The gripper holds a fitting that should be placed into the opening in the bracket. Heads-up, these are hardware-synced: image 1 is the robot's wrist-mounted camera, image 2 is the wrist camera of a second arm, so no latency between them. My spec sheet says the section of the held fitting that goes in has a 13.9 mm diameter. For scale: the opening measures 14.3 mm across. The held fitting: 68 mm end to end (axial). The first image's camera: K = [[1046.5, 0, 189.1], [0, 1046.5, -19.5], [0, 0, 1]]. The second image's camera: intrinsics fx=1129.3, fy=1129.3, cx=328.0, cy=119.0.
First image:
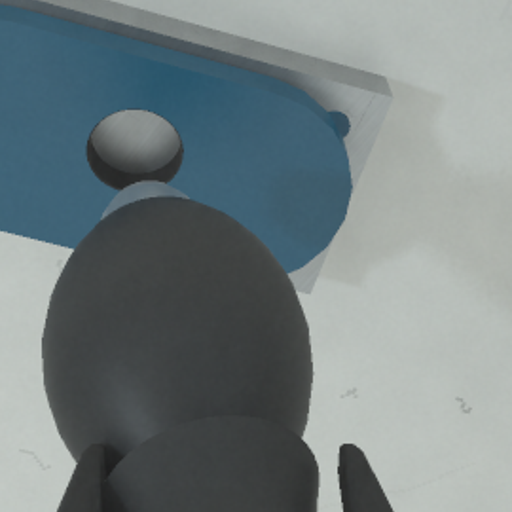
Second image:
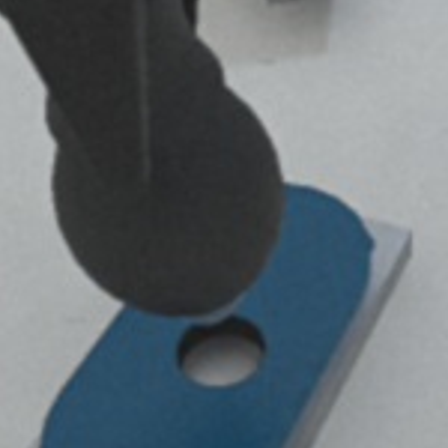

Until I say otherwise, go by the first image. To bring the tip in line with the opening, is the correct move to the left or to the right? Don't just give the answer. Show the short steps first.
Tip at (145, 212), opening at (134, 151)
Gap along the axis ≈ 15.8 mm
Pushed straight in, it lands at (149, 152)
Its miss has a component of 14.8 px to the right
Scale that way ≈ 6.55 px/mm
Offset = 14.8 / 6.55 = 2.3 mm
Answer: left
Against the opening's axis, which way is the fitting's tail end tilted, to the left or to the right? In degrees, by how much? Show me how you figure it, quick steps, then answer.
Tip at (145, 212)
30 mm back along its center line: (181, 375)
If it were straight, that would be at (135, 366)
The difference has a component of 47.6 px to the right
At about 8.88 px/mm, that's 47.6 / 8.88 = 5.4 mm
Its tail end leans asin(5.4 / 30) = 10° that way, so its tip points to the left
Answer: right, 10 degrees
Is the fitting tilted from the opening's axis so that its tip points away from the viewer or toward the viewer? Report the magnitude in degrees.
toward, 2 degrees
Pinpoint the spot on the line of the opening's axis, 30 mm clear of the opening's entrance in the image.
(123, 276)
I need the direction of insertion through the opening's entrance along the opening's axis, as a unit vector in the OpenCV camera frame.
[0.00, -0.37, 0.93]
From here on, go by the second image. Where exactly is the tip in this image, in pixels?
(207, 294)
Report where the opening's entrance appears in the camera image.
(220, 348)
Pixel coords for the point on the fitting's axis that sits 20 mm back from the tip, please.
(180, 218)
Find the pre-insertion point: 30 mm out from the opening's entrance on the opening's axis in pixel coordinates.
(201, 218)
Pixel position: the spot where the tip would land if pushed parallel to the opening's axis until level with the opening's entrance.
(217, 359)
